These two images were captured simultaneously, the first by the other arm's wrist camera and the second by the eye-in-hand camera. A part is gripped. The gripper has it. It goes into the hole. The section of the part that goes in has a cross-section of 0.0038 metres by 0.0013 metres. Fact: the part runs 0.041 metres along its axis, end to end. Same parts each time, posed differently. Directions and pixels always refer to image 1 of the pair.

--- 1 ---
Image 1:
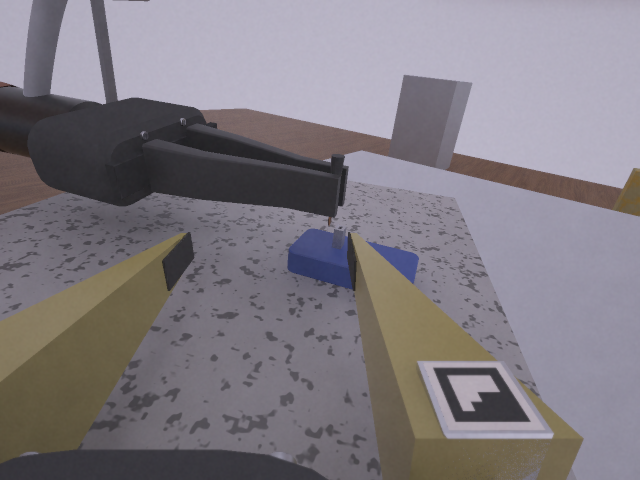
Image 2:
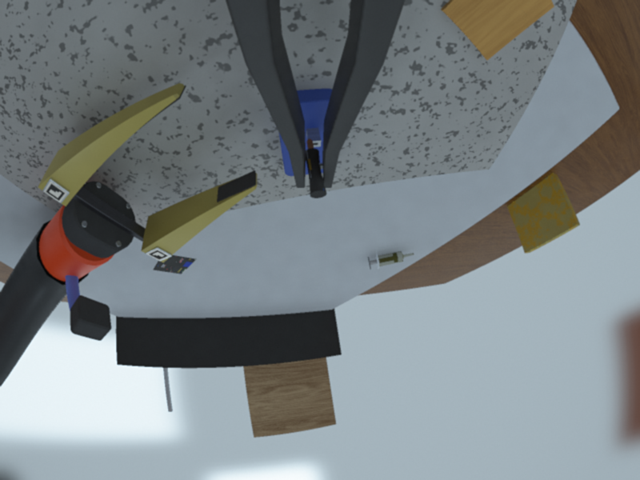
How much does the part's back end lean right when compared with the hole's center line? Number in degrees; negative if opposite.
0

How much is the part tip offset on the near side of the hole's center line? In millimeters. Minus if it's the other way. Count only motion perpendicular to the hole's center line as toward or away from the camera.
1.8

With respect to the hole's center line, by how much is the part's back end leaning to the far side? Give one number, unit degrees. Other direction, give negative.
0

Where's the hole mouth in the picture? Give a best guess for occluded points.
(340, 227)

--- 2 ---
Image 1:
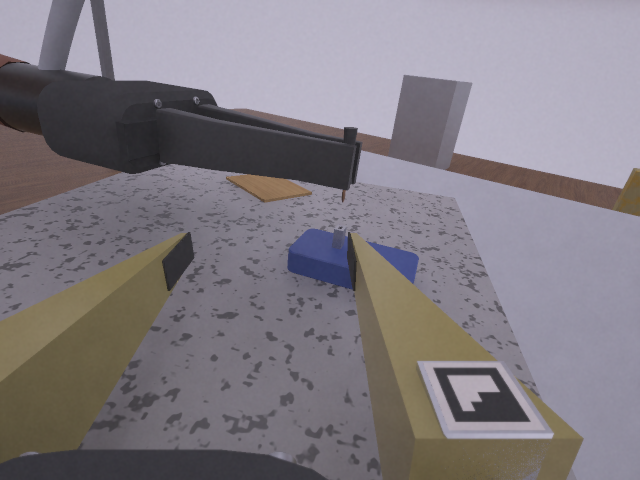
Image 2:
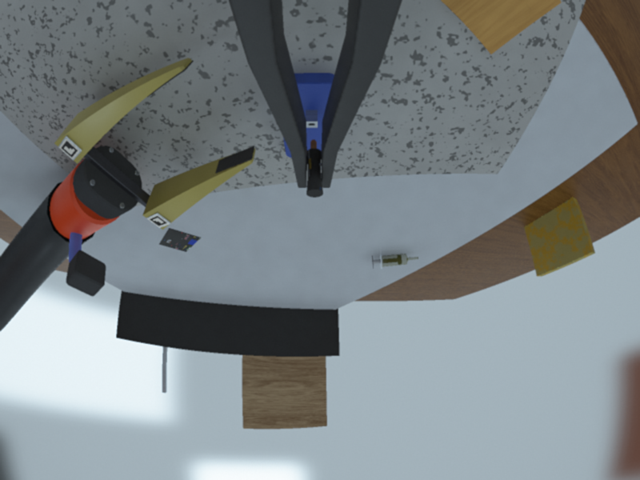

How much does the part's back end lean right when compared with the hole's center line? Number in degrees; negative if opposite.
-2

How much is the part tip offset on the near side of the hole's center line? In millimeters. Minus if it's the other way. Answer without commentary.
-1.4

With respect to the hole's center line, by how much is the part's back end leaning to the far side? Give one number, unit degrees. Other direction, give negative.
1

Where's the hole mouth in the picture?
(340, 227)

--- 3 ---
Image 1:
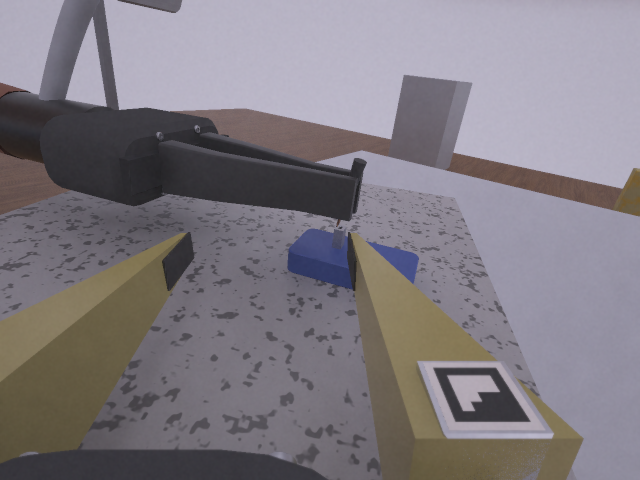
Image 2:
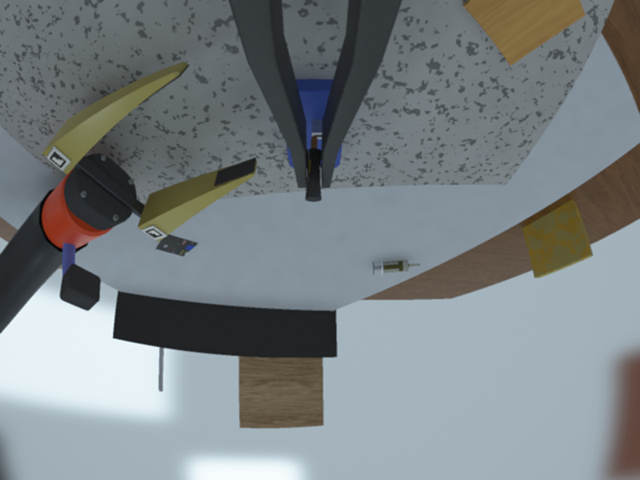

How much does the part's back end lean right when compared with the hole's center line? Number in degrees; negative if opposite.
10

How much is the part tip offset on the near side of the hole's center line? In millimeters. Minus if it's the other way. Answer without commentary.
2.1

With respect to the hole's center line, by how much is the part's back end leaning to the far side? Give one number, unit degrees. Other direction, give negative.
-3

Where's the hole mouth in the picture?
(340, 227)

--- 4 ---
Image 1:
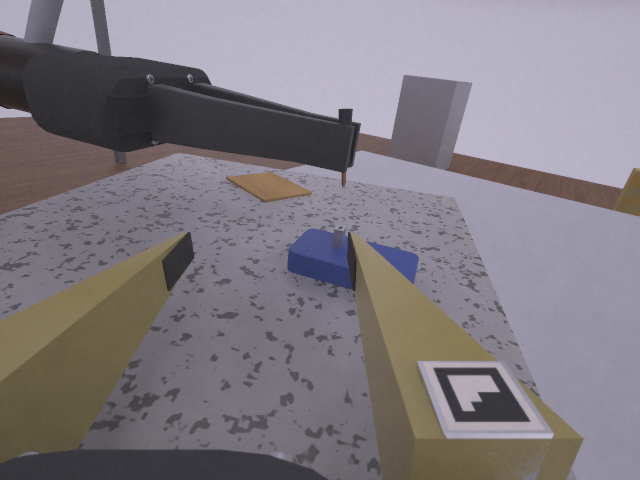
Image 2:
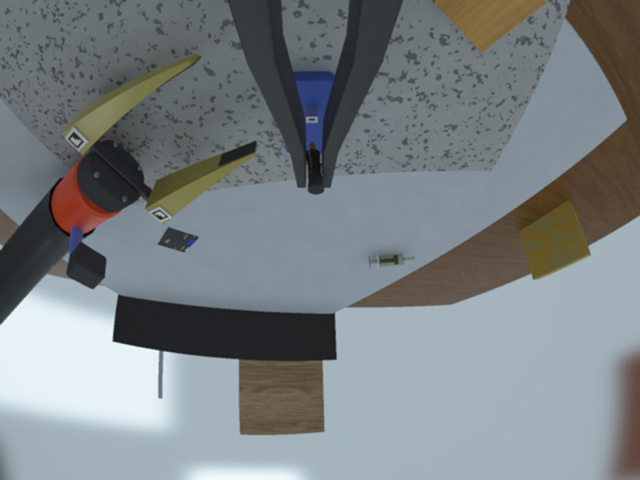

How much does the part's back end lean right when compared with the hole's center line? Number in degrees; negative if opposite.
-7

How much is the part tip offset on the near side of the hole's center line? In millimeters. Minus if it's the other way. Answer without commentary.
-0.6

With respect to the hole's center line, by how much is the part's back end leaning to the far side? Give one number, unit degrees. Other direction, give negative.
4

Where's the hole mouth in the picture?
(340, 227)

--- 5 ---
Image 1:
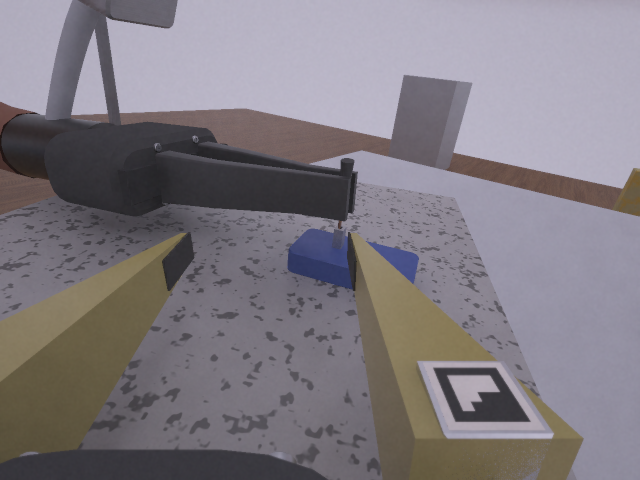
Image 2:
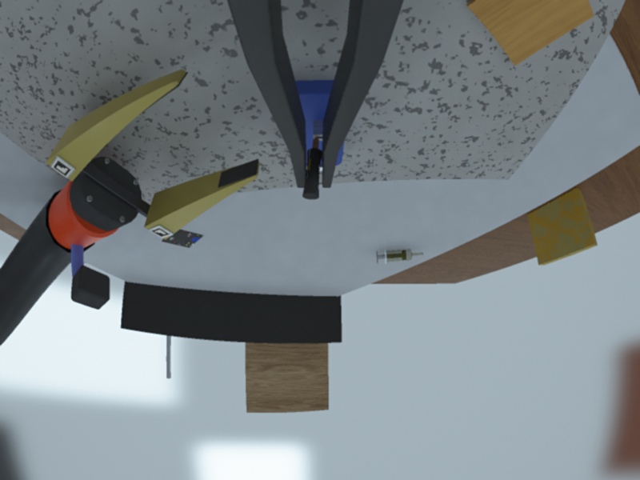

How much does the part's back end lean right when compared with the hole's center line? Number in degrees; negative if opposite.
-1

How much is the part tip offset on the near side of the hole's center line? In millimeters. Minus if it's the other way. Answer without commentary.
2.1

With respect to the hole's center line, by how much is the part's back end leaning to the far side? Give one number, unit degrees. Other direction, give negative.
-4

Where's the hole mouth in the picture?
(340, 227)

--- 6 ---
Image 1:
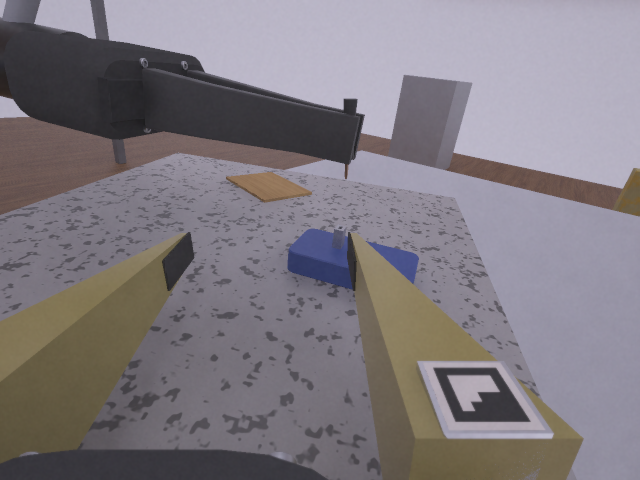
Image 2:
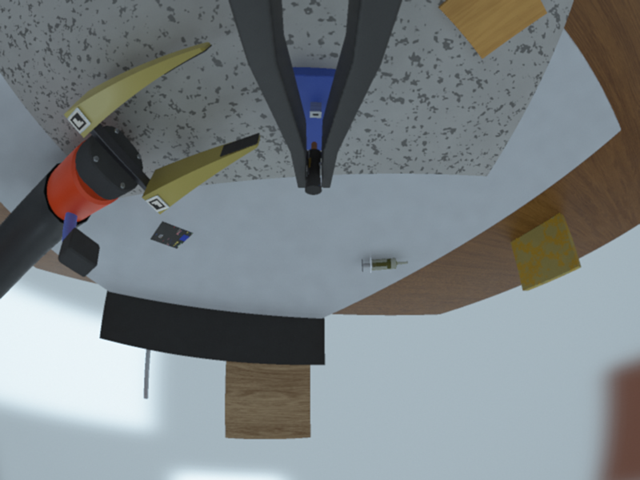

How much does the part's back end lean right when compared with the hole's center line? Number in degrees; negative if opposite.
-5

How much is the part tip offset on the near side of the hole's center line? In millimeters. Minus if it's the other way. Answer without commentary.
0.6

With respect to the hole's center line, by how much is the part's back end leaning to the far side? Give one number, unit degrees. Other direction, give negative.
1

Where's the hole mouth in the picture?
(340, 227)
